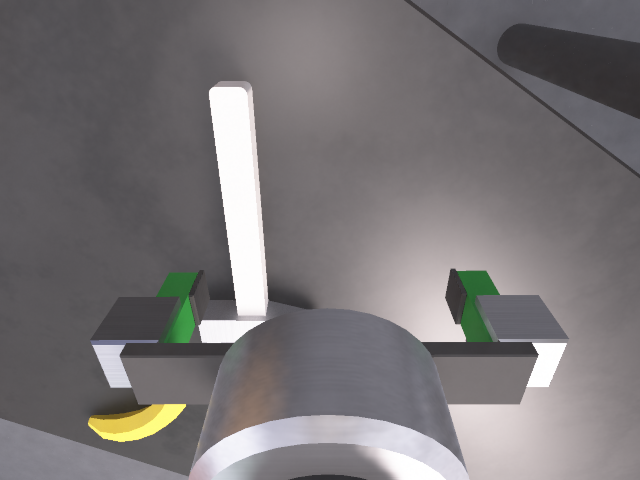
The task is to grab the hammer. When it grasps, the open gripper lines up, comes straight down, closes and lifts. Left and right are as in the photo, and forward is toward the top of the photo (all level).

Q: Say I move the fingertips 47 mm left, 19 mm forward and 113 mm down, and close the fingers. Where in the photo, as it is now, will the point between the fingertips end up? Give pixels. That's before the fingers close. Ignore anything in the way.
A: (250, 148)

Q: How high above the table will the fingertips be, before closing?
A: 5 mm

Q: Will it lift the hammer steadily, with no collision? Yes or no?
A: No
